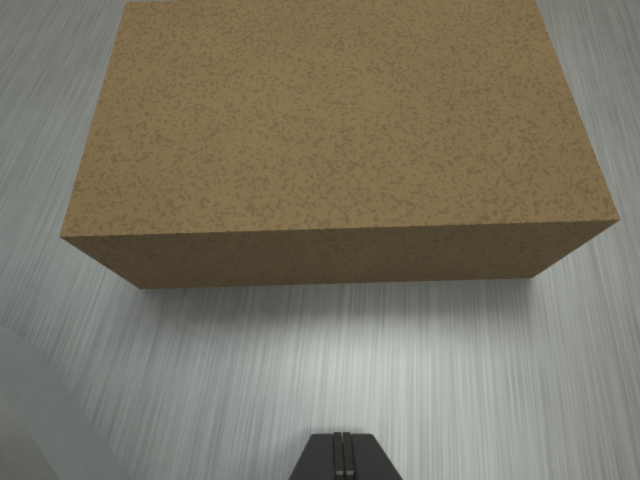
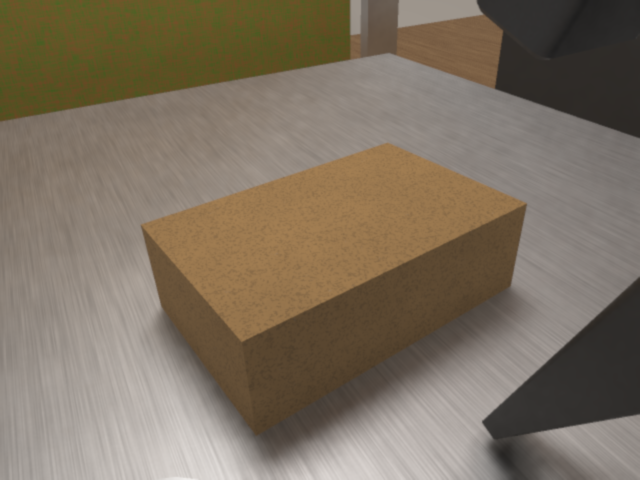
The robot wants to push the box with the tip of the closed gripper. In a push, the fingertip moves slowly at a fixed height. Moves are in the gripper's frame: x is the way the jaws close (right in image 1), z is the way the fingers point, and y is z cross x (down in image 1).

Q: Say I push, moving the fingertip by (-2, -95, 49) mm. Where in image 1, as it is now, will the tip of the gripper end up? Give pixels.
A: (330, 153)

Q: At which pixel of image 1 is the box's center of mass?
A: (331, 141)

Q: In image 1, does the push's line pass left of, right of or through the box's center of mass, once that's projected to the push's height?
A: Through it

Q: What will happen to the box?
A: It slides along with almost no turn.
